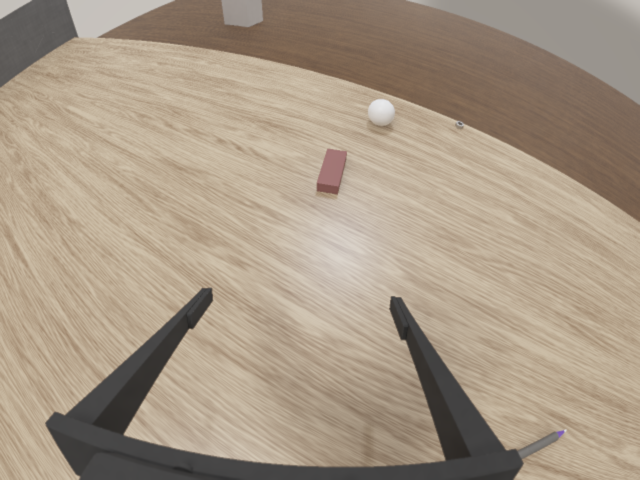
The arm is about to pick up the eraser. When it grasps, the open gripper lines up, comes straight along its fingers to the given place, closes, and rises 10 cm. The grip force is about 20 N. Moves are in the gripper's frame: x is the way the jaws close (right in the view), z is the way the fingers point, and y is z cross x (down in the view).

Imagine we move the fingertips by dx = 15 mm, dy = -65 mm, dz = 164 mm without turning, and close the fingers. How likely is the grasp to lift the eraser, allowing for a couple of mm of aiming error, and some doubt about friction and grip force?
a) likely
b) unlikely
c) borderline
b

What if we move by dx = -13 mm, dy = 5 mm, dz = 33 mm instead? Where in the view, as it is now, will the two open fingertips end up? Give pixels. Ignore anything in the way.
(210, 277) and (357, 285)

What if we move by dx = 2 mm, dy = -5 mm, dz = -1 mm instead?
(216, 285) and (395, 293)

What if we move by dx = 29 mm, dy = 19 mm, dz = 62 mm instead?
(283, 284) and (411, 288)

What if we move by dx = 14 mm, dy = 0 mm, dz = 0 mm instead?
(238, 295) and (416, 302)

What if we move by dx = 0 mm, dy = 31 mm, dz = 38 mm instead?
(234, 312) and (374, 319)

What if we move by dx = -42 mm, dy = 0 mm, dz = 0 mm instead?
(143, 287) and (306, 299)

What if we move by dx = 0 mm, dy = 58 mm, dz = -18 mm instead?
(215, 400) and (380, 409)

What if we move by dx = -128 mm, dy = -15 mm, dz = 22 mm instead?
(58, 243) and (163, 249)
